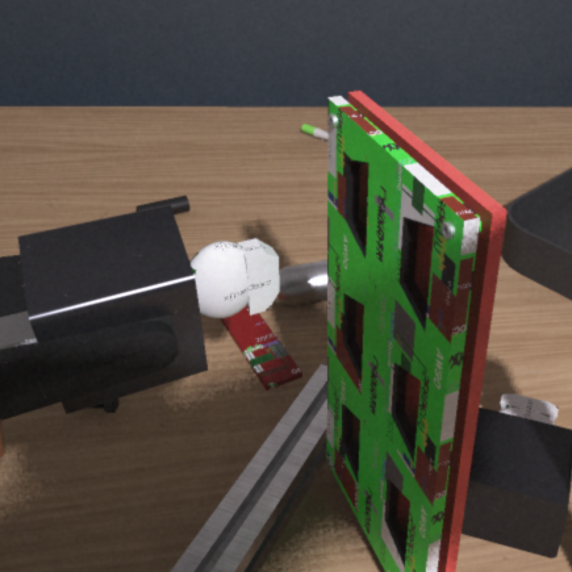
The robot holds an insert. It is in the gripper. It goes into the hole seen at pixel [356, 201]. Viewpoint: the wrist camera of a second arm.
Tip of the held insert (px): (275, 267)
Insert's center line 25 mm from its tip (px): (193, 288)
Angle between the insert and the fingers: 7 degrees
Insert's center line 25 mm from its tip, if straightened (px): (194, 285)
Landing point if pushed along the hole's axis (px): (343, 251)

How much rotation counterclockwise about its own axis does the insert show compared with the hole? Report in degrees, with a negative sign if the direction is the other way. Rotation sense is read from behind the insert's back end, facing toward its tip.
-13

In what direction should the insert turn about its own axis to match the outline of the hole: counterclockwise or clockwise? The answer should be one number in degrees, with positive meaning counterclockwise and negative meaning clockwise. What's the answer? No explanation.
+13

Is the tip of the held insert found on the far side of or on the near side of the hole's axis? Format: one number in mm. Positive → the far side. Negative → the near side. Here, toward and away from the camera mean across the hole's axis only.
+21.0

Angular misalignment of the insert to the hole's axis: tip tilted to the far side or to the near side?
Near side

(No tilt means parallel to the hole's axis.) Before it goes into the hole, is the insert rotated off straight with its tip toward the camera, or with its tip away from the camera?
It's rotated with its tip toward the camera.

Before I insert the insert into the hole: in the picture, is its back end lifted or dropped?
Dropped
